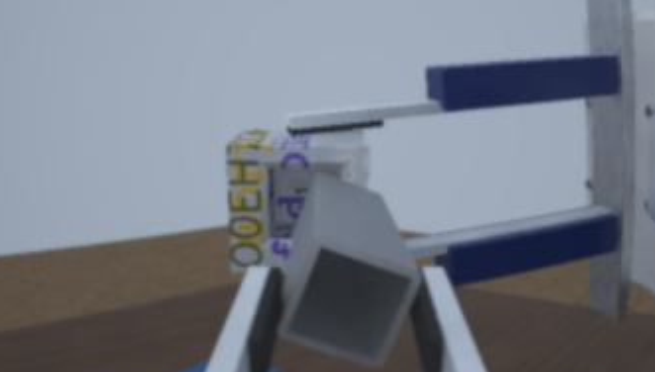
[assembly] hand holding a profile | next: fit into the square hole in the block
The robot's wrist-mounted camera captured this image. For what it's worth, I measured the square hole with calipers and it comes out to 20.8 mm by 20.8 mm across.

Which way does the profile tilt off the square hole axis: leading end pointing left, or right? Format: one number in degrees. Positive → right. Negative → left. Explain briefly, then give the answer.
Leading end at (337, 215)
50 mm back along its center line: (345, 273)
If it were straight, that would be at (338, 281)
The difference has a component of 6.8 px right
At about 5.01 px/mm, that's 6.8 / 5.01 = 1.4 mm
Its back end leans asin(1.4 / 50) = 2° that way, so its leading end points left
Final answer: -2

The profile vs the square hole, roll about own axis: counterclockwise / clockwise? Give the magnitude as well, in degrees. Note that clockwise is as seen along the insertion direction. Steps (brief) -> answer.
Across its leading end, its midline runs from (303, 203) to (370, 227)
Matched to the square hole, that would run from (301, 215) to (373, 215)
So it's rolled about 21° clockwise
Final answer: 21° clockwise

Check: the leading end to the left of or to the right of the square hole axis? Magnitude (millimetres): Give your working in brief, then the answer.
Leading end at (337, 215), square hole at (304, 205)
Gap along the axis ≈ 0.7 mm
Pushed straight in, it lands at (337, 215)
Its miss has a component of 32.8 px right
Scale that way ≈ 3.58 px/mm
Offset = 32.8 / 3.58 = 9.2 mm
Final answer: 9.2 mm right

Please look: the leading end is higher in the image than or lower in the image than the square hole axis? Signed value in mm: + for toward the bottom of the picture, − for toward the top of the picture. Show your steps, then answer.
Leading end at (337, 215), square hole at (304, 205)
Gap along the axis ≈ 0.7 mm
Pushed straight in, it lands at (337, 215)
Its miss has a component of 9.2 px toward the bottom of the picture
Scale that way ≈ 3.45 px/mm
Offset = 9.2 / 3.45 = 2.7 mm
Final answer: 2.7

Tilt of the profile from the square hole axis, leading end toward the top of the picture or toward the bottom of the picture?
Down

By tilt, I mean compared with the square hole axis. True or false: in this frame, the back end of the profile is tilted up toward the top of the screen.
True

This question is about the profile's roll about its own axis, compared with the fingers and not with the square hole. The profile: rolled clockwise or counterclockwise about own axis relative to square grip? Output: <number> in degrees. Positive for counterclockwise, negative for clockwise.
-21

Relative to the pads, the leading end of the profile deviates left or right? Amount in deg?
2° left

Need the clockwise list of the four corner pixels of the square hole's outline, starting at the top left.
(266, 169), (341, 169), (341, 241), (268, 240)

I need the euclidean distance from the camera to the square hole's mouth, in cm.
17.2 cm

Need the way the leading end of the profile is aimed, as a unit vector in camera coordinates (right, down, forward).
[-0.05, -0.08, 1.00]

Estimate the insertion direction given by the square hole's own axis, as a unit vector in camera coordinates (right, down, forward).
[-0.02, -0.11, 0.99]

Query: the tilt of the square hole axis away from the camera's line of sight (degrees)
15
